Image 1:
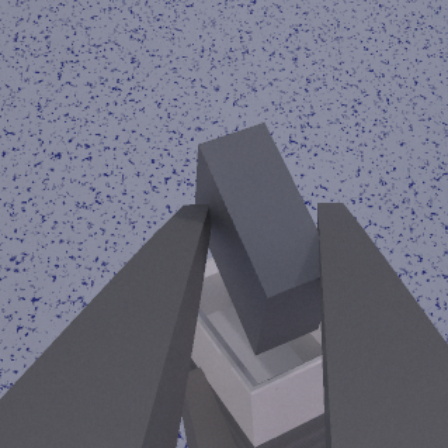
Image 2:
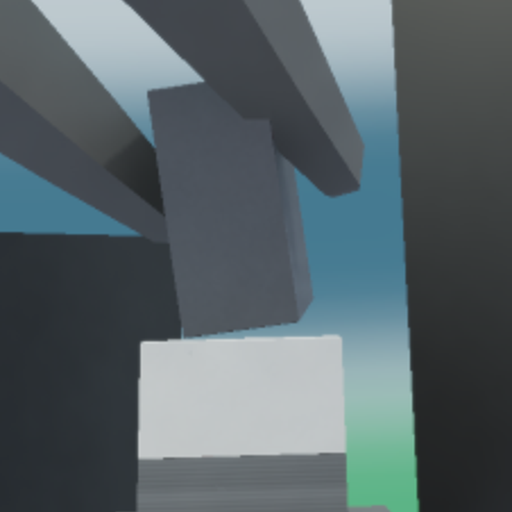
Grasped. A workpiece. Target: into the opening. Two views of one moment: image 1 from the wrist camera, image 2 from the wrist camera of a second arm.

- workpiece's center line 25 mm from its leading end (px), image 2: (222, 108)
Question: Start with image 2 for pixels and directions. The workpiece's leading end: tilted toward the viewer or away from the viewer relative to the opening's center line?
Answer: away
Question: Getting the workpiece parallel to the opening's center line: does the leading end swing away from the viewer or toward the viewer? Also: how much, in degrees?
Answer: toward, 28.1 degrees
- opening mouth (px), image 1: (251, 309)
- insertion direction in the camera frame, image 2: [0.03, 0.89, -0.46]
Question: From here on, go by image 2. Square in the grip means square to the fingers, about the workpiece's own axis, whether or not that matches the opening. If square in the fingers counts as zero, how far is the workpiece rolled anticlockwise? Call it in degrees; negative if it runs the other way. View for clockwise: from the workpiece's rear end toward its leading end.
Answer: 24.3
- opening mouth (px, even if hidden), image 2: (248, 402)
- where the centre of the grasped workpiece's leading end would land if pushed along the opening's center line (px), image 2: (254, 398)
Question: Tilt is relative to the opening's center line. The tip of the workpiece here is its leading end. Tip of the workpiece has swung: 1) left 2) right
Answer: 2
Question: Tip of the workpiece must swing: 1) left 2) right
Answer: 1
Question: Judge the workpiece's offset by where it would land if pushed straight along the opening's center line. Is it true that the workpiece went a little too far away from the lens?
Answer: No
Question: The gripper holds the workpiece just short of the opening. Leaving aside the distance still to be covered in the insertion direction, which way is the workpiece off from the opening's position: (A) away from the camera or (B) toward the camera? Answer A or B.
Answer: B
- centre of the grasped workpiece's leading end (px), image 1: (254, 270)
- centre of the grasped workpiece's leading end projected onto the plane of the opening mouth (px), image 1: (257, 311)
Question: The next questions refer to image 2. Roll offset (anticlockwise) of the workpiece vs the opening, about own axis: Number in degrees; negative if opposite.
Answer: -5.1
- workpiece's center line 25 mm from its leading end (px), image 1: (264, 211)
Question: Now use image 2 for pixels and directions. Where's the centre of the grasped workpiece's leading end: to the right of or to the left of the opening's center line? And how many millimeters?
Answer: right, 0.7 mm
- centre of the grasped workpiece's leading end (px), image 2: (253, 317)
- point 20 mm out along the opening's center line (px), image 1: (245, 226)
